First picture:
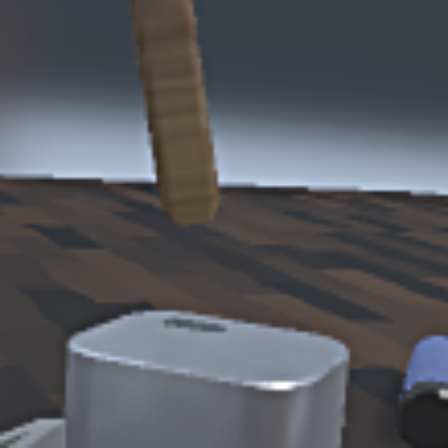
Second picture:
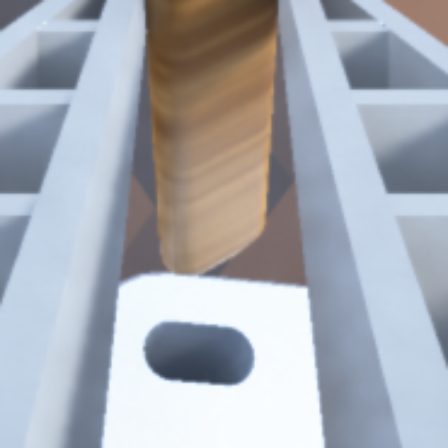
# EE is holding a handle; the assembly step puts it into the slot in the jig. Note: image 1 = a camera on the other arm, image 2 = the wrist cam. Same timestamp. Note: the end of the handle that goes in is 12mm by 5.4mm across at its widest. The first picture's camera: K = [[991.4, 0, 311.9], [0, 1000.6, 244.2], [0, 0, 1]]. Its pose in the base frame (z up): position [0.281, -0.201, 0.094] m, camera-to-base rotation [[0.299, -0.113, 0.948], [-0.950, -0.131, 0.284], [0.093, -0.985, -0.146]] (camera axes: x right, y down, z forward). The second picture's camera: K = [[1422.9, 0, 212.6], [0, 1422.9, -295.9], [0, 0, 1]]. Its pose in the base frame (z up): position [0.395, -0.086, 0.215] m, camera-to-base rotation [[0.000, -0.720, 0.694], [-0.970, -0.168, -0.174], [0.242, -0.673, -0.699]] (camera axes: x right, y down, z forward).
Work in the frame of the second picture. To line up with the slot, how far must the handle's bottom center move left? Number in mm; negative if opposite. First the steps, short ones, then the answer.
Bottom at (213, 250), slot at (199, 353)
Gap along the axis ≈ 19.0 mm
Pushed straight in, it lands at (174, 315)
Its miss has a component of 26.0 px left
Scale that way ≈ 8.35 px/mm
Offset = 26.0 / 8.35 = 3.1 mm
Answer: -3.1

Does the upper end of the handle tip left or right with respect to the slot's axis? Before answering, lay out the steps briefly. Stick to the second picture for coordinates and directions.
Bottom at (213, 250)
30 mm back along its center line: (213, 116)
If it were straight, that would be at (290, 120)
The difference has a component of 75.4 px left
At about 10.39 px/mm, that's 75.4 / 10.39 = 7.3 mm
Its upper end leans asin(7.3 / 30) = 14° that way, so its bottom points right
Answer: Left

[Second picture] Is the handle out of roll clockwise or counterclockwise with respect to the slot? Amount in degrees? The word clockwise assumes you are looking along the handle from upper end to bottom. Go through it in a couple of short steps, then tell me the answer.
Across its bottom, its midline runs from (184, 266) to (241, 234)
Matched to the slot, that would run from (179, 250) to (246, 250)
So it's rolled about 30° counterclockwise
Answer: Counterclockwise, 30 deg

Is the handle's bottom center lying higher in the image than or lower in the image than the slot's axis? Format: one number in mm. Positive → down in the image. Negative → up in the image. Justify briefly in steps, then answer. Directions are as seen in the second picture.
Bottom at (213, 250), slot at (199, 353)
Gap along the axis ≈ 19.0 mm
Pushed straight in, it lands at (174, 315)
Its miss has a component of 34.9 px up in the image
Scale that way ≈ 8.77 px/mm
Offset = 34.9 / 8.77 = 4.0 mm
Answer: -4.0
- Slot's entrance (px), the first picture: (192, 324)
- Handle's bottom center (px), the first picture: (193, 223)
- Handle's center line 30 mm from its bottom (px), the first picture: (170, 70)
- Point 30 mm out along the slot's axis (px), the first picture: (204, 170)
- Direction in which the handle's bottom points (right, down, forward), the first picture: [0.14, 0.99, 0.08]
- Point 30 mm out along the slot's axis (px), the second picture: (269, 248)
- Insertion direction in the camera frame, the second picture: [-0.24, 0.67, 0.70]
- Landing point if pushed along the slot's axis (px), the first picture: (186, 318)

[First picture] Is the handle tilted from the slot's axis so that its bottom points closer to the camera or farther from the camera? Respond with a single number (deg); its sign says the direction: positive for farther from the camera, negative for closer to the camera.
-6
